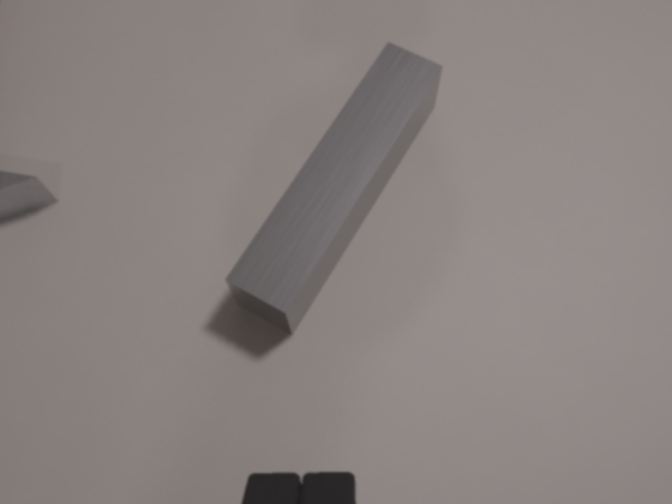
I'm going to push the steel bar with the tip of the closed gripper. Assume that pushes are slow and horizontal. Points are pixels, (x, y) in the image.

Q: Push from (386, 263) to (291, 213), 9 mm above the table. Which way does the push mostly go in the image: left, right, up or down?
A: left

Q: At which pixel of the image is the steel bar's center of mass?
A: (341, 183)

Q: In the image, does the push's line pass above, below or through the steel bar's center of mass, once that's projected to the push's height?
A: Below it

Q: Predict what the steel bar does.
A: It slides, and turns clockwise by about 30° (seen from above).
